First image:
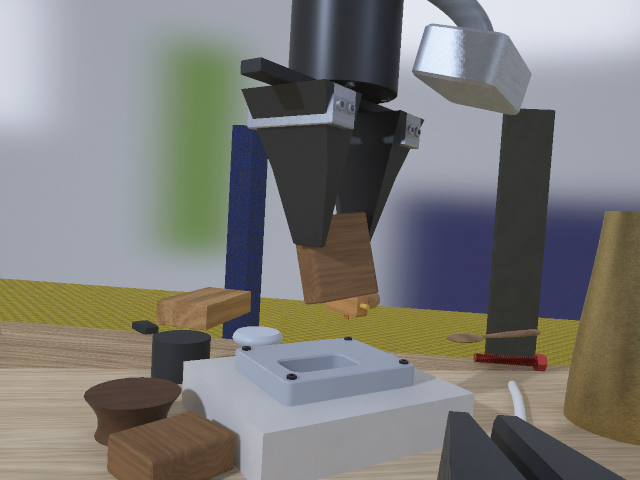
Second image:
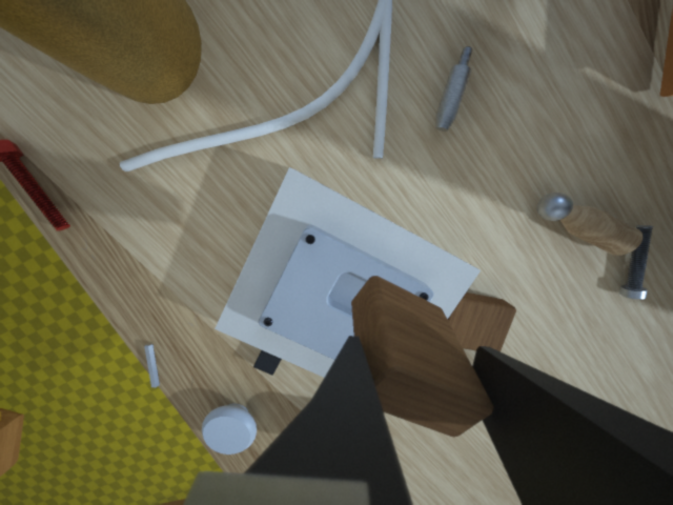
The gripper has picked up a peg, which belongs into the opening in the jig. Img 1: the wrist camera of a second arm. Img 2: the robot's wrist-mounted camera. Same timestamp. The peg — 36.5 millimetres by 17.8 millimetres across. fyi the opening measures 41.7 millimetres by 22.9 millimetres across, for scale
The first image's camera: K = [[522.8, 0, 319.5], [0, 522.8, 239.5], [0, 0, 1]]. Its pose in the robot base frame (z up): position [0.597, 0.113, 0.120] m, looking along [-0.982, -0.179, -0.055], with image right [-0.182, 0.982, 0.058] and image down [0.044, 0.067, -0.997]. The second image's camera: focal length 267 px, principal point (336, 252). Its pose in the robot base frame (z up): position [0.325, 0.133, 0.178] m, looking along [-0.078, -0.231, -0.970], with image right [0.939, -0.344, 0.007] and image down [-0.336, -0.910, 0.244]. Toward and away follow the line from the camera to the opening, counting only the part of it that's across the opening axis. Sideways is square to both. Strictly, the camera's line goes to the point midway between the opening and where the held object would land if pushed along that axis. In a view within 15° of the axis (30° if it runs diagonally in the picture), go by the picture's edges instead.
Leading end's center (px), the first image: (342, 298)
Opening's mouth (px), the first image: (318, 362)
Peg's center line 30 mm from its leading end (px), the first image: (332, 241)
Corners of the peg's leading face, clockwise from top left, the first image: (305, 304), (361, 294), (378, 292), (320, 303)
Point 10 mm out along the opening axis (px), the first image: (320, 344)
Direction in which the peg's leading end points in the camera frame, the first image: [0.16, 0.98, -0.08]
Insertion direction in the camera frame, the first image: [-0.06, 1.00, 0.06]
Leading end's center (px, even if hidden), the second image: (397, 306)
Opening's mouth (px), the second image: (366, 302)
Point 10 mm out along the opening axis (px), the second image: (368, 310)
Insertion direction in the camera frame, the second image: [-0.01, -0.24, 0.97]
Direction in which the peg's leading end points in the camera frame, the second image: [0.00, -0.48, 0.88]
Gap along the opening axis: 38.1 mm
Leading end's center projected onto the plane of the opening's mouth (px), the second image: (381, 276)
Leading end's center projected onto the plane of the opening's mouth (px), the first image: (337, 371)
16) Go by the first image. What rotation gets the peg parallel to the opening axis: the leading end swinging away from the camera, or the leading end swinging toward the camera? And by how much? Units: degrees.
Away, 7.3°
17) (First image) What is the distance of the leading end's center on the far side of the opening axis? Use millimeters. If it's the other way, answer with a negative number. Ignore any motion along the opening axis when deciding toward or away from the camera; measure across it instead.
-14.7
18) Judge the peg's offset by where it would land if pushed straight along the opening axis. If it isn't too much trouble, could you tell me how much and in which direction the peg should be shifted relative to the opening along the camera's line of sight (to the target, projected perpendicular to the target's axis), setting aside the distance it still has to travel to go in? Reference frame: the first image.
14.7 mm away from the camera
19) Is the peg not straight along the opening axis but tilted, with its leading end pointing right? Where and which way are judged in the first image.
Yes
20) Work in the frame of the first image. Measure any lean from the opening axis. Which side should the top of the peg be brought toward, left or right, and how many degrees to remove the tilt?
Right, 12.5°
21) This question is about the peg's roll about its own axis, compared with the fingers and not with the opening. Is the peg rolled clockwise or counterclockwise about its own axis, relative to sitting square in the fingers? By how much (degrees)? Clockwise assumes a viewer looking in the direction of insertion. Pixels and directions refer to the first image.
Clockwise, 24.9°
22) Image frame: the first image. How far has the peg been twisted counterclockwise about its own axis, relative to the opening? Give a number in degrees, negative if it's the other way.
-2.3
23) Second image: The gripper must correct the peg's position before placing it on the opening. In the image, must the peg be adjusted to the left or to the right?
To the left
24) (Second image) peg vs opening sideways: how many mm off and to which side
13.2 mm, right
